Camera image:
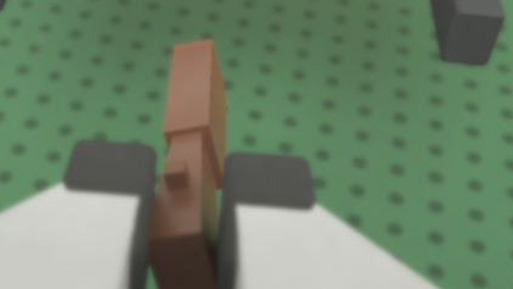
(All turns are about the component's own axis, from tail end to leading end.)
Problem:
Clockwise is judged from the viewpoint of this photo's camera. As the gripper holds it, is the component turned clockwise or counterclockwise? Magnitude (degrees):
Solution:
counterclockwise, 17 degrees

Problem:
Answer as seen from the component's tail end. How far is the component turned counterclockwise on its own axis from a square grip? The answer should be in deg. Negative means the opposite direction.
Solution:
17

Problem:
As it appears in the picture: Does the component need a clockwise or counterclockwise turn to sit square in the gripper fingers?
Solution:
clockwise

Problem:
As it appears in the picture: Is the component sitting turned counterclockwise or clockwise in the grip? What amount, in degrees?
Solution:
counterclockwise, 17 degrees
